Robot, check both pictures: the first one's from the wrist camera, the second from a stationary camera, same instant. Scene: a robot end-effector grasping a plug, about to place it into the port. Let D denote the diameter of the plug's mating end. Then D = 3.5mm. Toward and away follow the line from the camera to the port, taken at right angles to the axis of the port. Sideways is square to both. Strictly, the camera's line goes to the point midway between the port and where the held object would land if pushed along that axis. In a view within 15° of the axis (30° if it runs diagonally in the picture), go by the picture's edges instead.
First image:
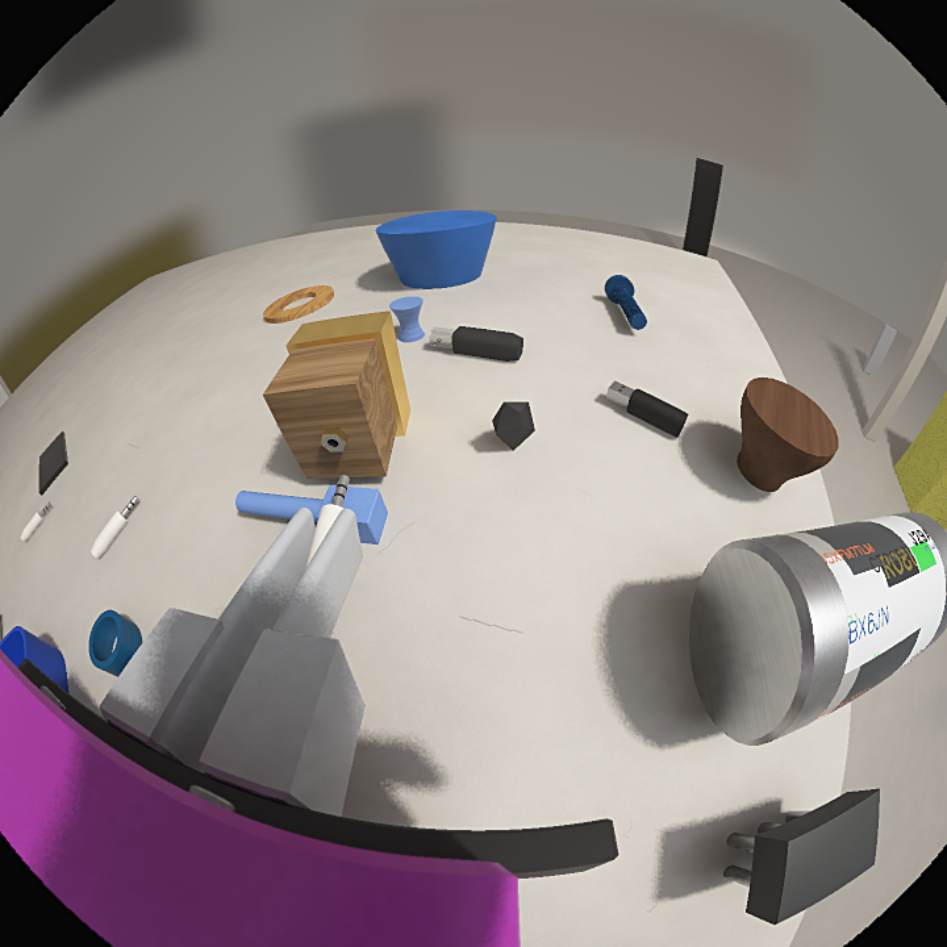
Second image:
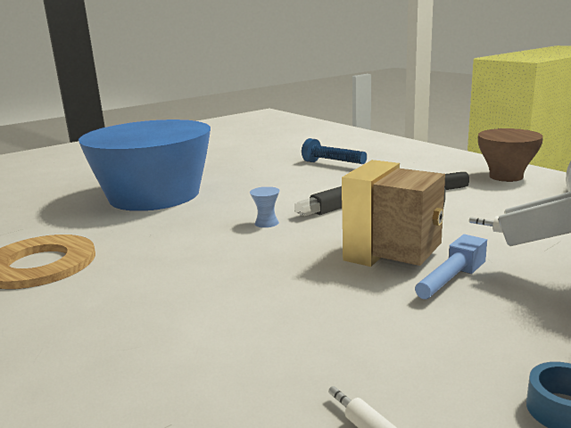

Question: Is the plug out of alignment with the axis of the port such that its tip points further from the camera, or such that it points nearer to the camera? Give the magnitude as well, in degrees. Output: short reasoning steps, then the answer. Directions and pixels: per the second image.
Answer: If it were straight, the plug would be seen about 76° from end-on
It's seen about 76° from end-on
Its back end leans 76 - 76 = 0°
Final answer: 0°

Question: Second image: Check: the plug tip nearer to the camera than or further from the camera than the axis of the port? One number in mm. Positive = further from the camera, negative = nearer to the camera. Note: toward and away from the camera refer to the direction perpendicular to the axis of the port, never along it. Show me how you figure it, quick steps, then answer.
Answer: The second image: tip at (469, 219), port at (440, 217)
The first image: tip at (344, 477), port at (333, 443)
Let g be the gap along the axis, d the offset away from the second image's camera, and s the offset downward in the second image
s ≈ -1.1 mm
In the second image it looks 15.9 mm out along the axis: 0.96 g + 0.29 d = 15.9
In the first image it looks 7.4 mm across the axis (right is positive): 0.98 d + 0.19 s = 7.4
Solving: g = 14.2 mm, d = 7.8 mm
Final answer: 7.8

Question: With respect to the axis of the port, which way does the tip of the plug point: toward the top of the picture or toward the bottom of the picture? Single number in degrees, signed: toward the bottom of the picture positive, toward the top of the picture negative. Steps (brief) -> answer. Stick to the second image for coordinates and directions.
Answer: Tip at (469, 219)
10 mm back along its center line: (487, 222)
If it were straight, that would be at (487, 222)
The difference has a component of 0.0 px toward the top of the picture
At about 1.79 px/mm, that's 0.0 / 1.79 = 0.0 mm
Its back end leans asin(0.0 / 10) = 0° that way
Final answer: 0

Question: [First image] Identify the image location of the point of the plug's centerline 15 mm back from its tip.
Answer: (334, 515)

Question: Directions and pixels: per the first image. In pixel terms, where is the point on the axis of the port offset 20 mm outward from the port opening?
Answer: (317, 488)

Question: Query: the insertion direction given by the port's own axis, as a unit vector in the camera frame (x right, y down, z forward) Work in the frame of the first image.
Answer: [0.00, -0.76, 0.65]

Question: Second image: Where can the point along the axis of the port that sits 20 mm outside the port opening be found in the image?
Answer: (476, 222)

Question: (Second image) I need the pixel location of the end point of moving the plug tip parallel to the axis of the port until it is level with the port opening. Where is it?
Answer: (445, 215)

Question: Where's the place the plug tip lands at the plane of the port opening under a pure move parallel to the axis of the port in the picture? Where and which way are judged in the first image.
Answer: (354, 445)
